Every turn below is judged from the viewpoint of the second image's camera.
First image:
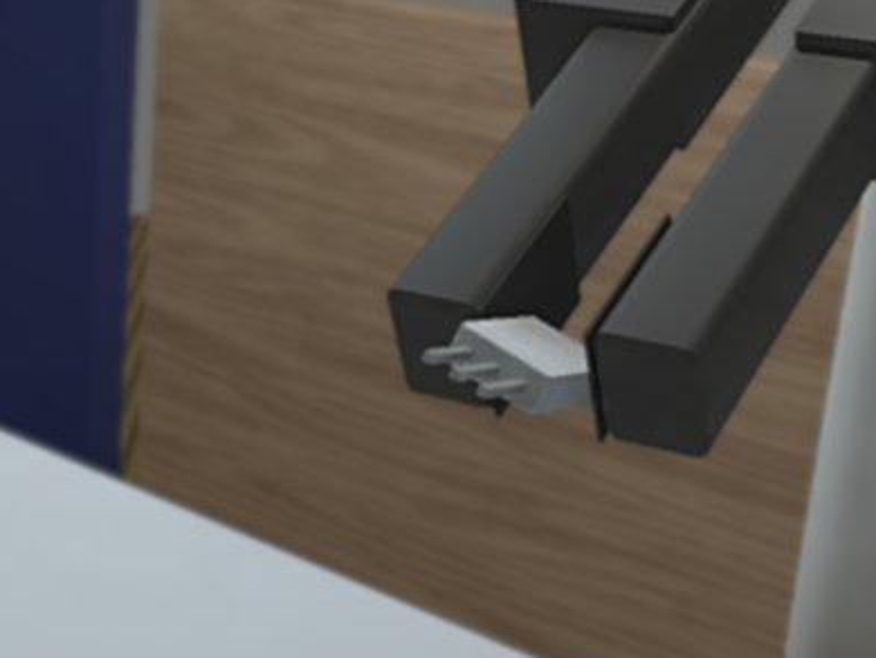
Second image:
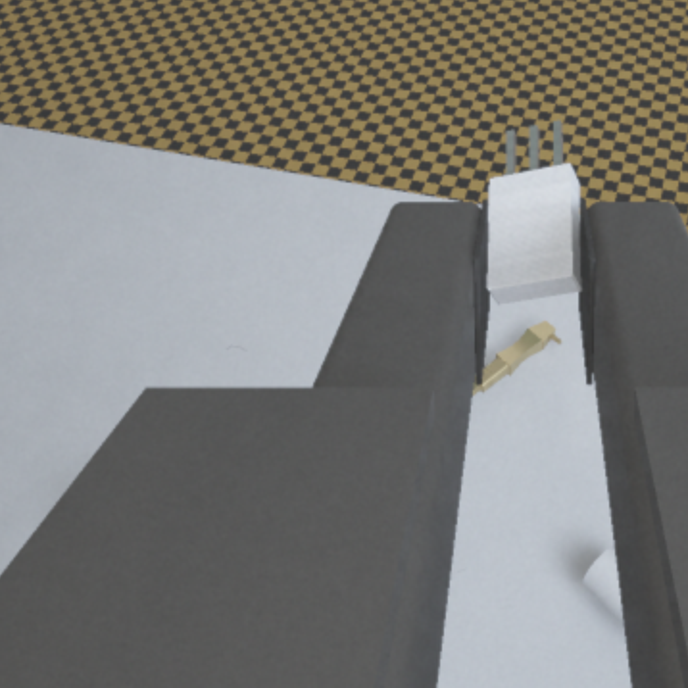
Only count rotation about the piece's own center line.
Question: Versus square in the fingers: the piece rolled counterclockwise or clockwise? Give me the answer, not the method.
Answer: counterclockwise
